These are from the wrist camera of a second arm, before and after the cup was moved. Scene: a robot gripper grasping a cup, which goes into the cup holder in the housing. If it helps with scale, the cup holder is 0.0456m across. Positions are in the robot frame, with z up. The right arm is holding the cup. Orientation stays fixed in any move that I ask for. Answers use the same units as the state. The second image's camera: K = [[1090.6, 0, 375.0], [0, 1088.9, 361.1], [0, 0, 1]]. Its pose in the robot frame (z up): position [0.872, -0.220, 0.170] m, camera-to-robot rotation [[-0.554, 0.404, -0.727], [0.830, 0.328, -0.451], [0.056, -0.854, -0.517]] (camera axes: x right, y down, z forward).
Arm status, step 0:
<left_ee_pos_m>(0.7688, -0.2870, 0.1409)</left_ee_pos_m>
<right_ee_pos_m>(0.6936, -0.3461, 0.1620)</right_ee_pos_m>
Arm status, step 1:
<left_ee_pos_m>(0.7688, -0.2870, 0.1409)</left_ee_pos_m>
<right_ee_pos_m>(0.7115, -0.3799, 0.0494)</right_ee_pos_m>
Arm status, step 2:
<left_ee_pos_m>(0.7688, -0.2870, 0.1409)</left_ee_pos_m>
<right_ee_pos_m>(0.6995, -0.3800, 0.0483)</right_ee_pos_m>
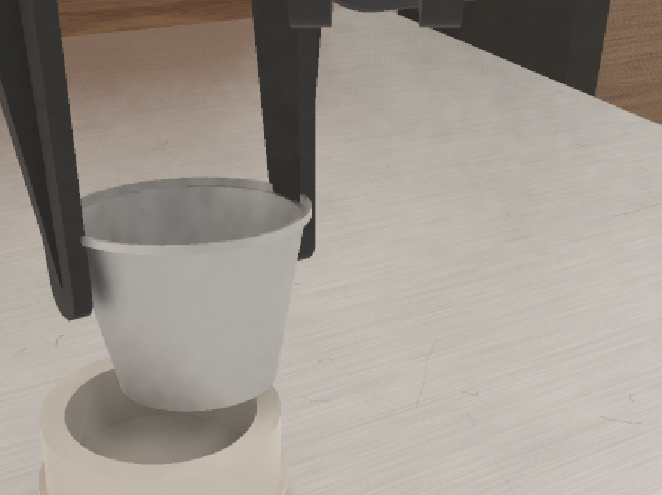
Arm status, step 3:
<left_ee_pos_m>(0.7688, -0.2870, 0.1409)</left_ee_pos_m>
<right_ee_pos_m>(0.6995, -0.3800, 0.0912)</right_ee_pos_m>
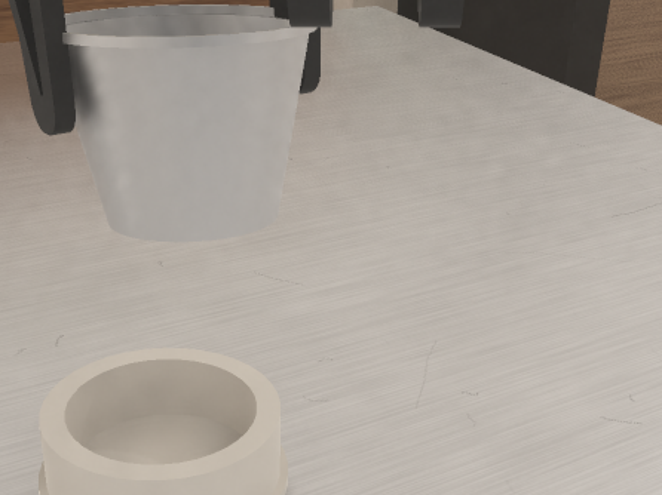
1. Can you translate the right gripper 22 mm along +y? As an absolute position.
(0.6995, -0.3580, 0.0912)
